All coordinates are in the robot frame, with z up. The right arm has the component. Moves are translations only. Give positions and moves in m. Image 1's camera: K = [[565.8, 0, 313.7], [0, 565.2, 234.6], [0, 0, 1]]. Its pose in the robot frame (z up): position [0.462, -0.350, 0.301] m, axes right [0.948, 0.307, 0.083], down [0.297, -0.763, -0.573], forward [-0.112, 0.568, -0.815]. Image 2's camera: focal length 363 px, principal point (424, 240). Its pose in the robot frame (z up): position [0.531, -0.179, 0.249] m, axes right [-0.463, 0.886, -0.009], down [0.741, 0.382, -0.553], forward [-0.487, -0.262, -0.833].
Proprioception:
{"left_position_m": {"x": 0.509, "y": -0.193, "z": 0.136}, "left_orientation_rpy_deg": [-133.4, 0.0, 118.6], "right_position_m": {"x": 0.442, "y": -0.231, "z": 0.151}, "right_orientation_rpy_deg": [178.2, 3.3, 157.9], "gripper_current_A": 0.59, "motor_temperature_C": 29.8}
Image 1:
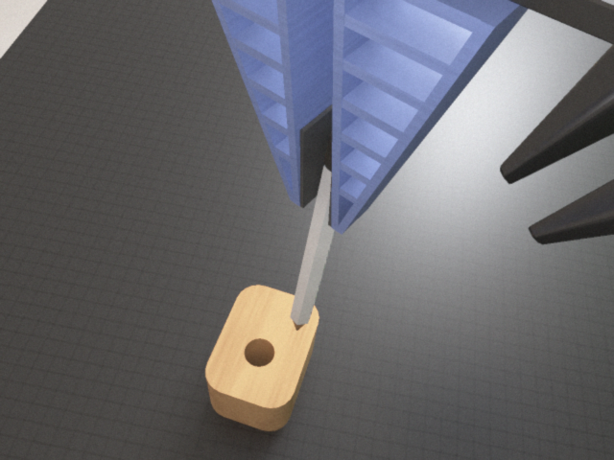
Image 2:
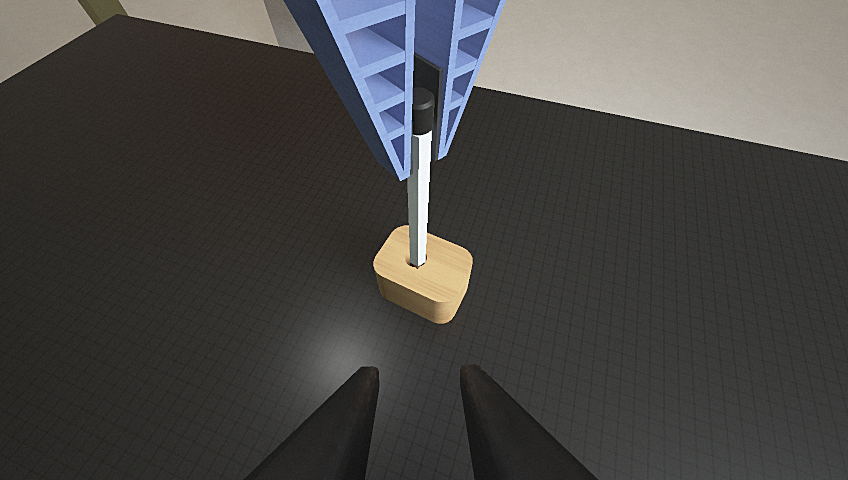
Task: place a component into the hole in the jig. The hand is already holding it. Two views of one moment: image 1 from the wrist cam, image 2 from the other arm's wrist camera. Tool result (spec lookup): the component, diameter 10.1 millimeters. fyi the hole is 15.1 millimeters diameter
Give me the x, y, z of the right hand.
{"x": 0.442, "y": -0.231, "z": 0.151}
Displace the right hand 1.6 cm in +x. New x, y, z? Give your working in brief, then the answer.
Now at {"x": 0.442, "y": -0.231, "z": 0.151}
Move by {"x": 0.016, "y": 0.000, "z": 0.000}
x: 0.442 + 0.016 = 0.458
y: -0.231 + 0.000 = -0.231
z: 0.151 + 0.000 = 0.151
Final answer: {"x": 0.458, "y": -0.231, "z": 0.151}
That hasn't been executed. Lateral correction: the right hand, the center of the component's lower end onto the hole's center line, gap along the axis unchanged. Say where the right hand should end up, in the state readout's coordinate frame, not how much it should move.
{"x": 0.427, "y": -0.241, "z": 0.151}
